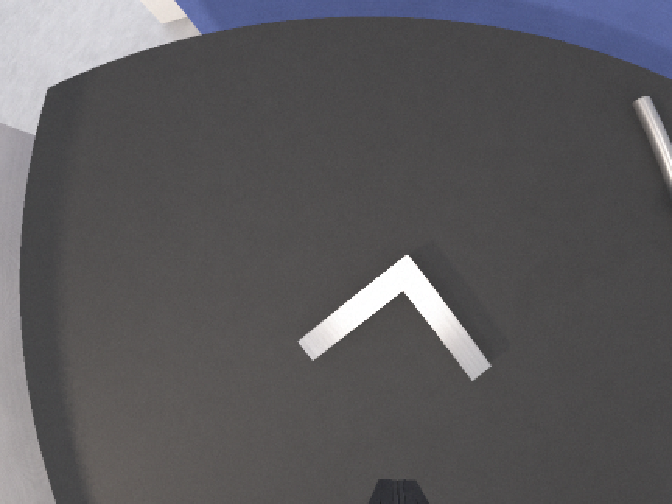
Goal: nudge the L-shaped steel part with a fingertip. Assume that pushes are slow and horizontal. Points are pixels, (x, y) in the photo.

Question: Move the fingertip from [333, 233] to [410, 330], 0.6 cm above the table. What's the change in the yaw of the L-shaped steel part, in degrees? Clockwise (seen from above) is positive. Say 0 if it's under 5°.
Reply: 0
